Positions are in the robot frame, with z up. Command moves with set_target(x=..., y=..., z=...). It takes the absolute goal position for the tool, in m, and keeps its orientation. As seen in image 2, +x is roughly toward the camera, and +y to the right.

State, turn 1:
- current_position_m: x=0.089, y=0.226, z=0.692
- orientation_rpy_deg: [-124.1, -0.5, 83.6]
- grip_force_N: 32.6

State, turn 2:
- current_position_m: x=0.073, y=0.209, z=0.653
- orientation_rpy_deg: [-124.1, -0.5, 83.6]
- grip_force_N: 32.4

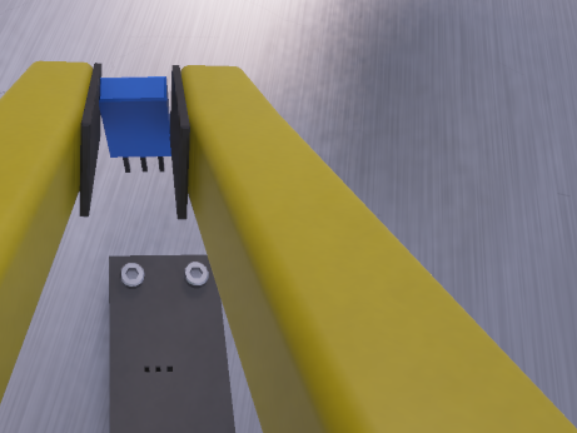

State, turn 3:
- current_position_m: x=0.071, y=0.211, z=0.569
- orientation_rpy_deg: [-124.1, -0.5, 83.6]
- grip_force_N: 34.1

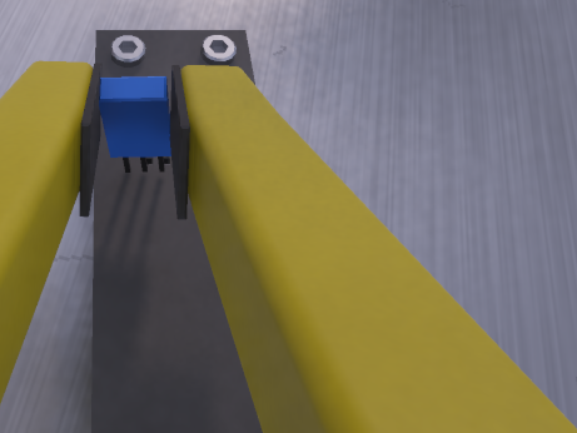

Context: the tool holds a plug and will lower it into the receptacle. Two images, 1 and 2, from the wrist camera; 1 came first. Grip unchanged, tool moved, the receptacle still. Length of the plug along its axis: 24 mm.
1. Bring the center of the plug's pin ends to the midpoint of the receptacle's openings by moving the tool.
set_target(x=0.069, y=0.214, z=0.569)
